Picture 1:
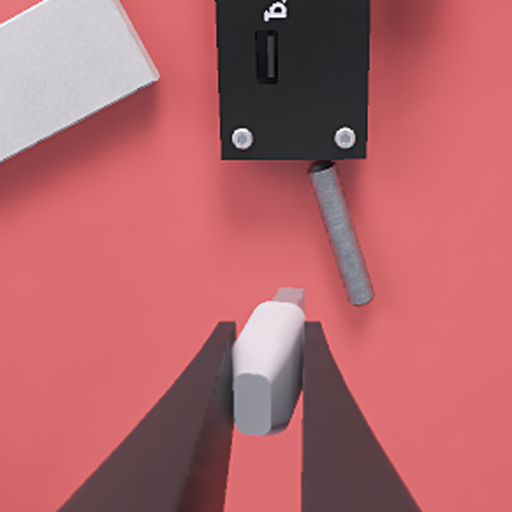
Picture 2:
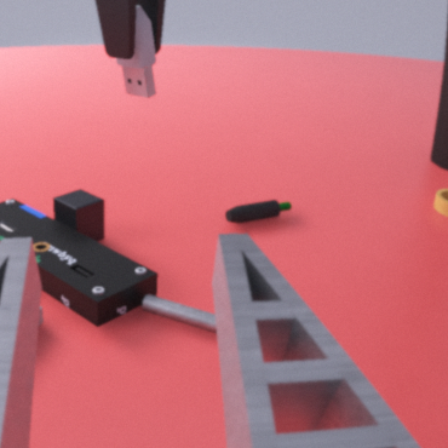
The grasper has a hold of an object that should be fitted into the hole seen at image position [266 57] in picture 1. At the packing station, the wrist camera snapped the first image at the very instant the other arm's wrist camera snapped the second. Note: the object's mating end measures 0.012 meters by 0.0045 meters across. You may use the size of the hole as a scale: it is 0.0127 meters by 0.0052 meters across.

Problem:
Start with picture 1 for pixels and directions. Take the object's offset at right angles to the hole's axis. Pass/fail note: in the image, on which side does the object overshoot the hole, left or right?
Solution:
Right
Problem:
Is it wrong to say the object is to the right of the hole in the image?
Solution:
No
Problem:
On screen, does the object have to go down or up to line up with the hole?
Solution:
Up
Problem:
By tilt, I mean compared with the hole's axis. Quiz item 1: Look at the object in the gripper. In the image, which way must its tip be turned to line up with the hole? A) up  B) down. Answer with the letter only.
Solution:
A
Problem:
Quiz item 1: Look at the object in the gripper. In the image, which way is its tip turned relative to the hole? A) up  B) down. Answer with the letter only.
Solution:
B
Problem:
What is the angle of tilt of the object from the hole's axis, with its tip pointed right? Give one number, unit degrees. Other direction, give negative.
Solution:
10.2
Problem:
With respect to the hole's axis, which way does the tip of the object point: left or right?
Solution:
Right
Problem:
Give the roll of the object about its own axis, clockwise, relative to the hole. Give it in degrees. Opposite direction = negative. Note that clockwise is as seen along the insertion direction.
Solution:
0.0
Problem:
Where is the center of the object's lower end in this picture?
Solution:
[292, 320]
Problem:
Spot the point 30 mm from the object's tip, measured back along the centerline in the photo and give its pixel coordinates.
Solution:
[257, 394]
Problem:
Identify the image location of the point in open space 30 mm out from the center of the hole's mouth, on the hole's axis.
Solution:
[264, 78]
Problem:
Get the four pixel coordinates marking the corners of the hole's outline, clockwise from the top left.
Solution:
[255, 29], [277, 29], [278, 84], [256, 84]
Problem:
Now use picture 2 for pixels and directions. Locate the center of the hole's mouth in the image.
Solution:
[81, 270]
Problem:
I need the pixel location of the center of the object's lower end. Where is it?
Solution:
[141, 94]
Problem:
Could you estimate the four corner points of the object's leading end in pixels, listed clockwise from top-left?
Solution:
[125, 93], [134, 90], [156, 94], [148, 98]
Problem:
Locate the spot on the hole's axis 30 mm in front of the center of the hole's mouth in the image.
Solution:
[79, 211]
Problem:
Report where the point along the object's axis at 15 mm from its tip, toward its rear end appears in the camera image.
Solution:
[135, 56]
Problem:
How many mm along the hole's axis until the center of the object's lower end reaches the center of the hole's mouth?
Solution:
86 mm
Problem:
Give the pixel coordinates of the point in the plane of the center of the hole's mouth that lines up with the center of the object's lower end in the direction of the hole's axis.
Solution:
[138, 293]
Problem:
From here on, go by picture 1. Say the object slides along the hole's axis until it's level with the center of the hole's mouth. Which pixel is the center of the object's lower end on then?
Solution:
[290, 186]
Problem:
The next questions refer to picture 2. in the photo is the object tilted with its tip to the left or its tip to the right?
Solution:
right
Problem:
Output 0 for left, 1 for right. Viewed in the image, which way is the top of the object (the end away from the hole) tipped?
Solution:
0
